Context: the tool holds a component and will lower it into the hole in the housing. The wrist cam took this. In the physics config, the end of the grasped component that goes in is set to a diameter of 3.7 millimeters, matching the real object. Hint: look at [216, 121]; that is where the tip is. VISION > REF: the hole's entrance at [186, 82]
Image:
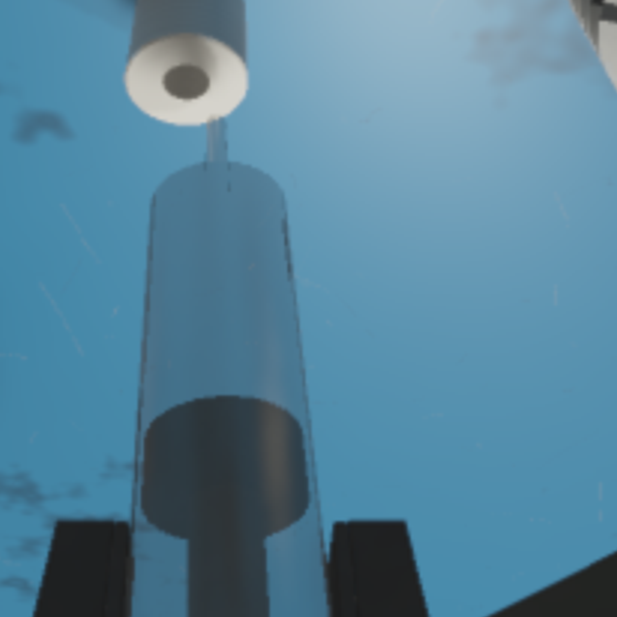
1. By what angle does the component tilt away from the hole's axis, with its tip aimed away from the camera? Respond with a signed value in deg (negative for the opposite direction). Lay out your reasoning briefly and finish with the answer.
Tip at [216, 121]
50 mm back along its center line: [224, 464]
If it were straight, that would be at [208, 473]
The difference has a component of 8.3 px closer to the camera
At about 4.66 px/mm, that's 8.3 / 4.66 = 1.8 mm
Its back end leans asin(1.8 / 50) = 2° that way, so its tip points farther from the camera
Final answer: 2

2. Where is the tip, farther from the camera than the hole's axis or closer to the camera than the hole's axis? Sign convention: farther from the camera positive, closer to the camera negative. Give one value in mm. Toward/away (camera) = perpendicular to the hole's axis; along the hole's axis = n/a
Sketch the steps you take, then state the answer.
Tip at [216, 121], hole at [186, 82]
Gap along the axis ≈ 5.4 mm
Pushed straight in, it lands at [216, 97]
Its miss has a component of 13.4 px farther from the camera
Scale that way ≈ 4.57 px/mm
Offset = 13.4 / 4.57 = 2.9 mm
Final answer: 2.9

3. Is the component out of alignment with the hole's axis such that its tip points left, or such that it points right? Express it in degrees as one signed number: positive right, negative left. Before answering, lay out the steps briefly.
Tip at [216, 121]
50 mm back along its center line: [224, 464]
If it were straight, that would be at [208, 473]
The difference has a component of 15.1 px right
At about 9.56 px/mm, that's 15.1 / 9.56 = 1.6 mm
Its back end leans asin(1.6 / 50) = 2° that way, so its tip points left
Final answer: -2
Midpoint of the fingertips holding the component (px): [231, 541]
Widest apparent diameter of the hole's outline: 48 px
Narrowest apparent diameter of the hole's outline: 35 px
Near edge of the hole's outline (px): [186, 64]
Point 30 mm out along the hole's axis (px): [175, 244]
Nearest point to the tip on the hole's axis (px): [184, 107]
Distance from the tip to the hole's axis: 5.8 mm
